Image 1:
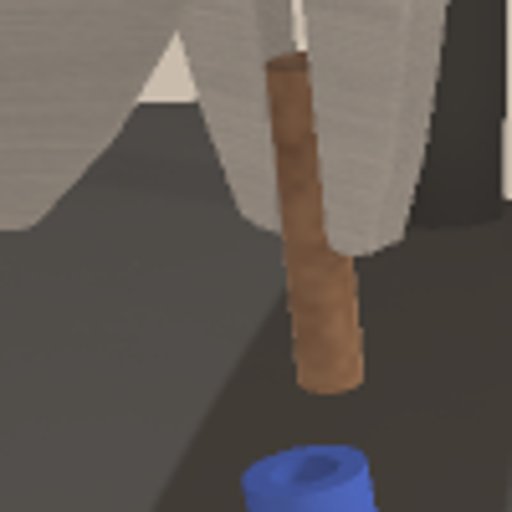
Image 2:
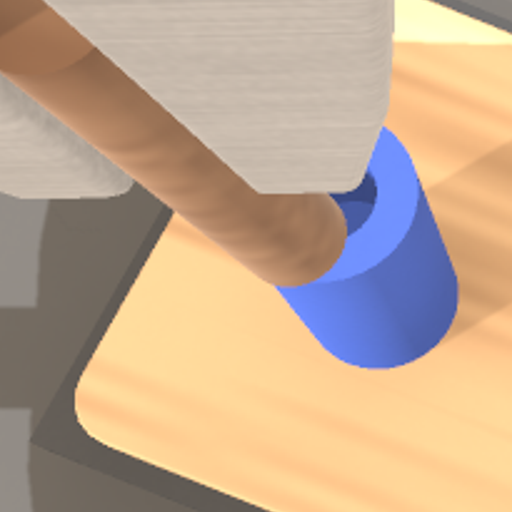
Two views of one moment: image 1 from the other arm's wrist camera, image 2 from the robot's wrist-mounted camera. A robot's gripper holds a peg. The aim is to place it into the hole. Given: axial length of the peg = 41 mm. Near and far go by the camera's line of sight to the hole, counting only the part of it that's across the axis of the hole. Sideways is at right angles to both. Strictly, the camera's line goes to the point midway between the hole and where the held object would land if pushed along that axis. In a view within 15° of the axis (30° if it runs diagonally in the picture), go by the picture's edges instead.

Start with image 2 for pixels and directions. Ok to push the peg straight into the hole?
No. Tilt the peg's back end 6.0 degrees right and 4.9 degrees closer to the camera, pivoting on its tip. Shift the peg 3.7 mm right and 5.6 mm farther from the camera. Then push it straight in.
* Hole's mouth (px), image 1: x=304, y=470
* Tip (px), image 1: x=330, y=378
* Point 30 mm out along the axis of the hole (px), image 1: x=260, y=239
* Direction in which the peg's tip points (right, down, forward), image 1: [0.10, 0.92, 0.37]
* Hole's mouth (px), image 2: x=323, y=194
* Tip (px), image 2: x=294, y=236
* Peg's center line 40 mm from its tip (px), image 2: x=50, y=13
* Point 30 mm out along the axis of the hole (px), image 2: x=243, y=53
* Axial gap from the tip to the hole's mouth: 9.7 mm
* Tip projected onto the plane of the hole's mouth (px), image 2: x=317, y=270
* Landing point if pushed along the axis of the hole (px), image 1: x=343, y=450

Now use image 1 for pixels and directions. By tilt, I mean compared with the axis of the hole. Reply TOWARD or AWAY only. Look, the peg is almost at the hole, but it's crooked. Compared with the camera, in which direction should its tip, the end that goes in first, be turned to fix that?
TOWARD

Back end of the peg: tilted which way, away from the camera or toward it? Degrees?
Toward the camera, 6.5°

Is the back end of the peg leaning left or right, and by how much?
Right, 4.1°
